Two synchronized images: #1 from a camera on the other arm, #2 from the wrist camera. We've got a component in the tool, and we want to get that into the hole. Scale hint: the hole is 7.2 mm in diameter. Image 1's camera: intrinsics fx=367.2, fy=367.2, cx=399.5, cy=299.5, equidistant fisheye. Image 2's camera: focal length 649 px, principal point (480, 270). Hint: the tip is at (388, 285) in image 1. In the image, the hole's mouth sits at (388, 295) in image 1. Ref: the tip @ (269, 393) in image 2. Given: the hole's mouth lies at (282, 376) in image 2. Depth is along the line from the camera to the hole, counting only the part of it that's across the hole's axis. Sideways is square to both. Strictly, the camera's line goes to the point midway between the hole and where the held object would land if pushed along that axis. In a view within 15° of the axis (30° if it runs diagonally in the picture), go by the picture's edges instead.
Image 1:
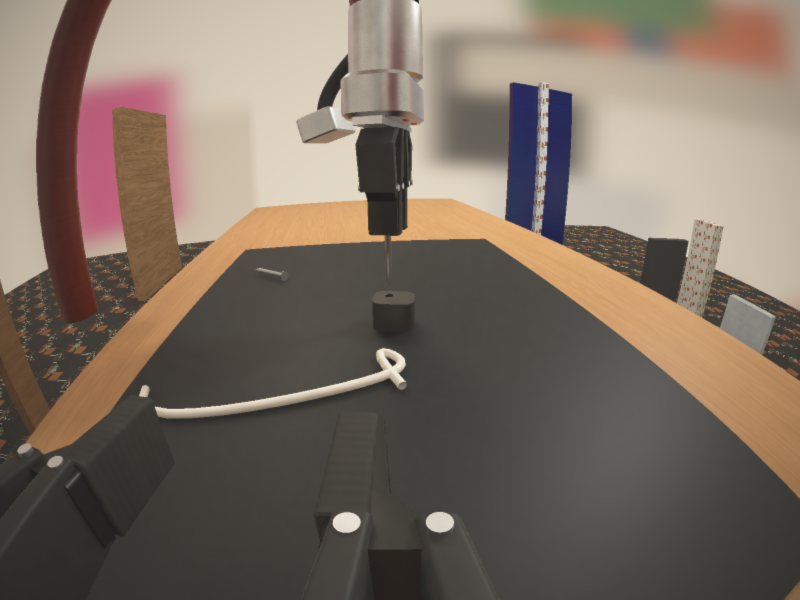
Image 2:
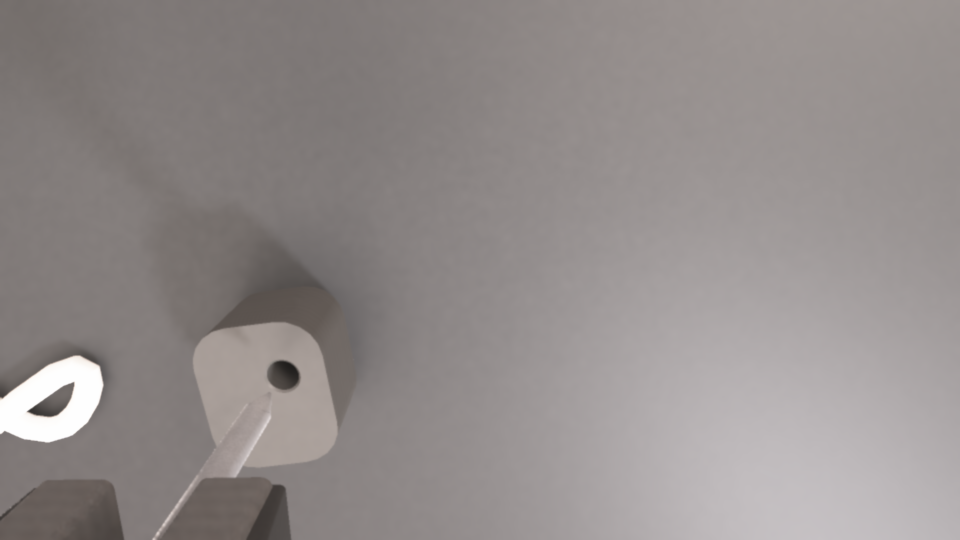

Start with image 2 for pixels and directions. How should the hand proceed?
It's lined up and straight, so guide it straight in.
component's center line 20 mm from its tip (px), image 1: (388, 262)
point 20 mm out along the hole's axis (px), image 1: (388, 272)
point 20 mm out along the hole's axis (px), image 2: (252, 422)
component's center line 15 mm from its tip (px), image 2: (245, 431)
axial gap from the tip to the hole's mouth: 9 mm
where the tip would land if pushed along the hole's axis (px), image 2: (282, 374)
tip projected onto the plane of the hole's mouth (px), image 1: (388, 295)
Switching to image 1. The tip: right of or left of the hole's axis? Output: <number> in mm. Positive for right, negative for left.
0
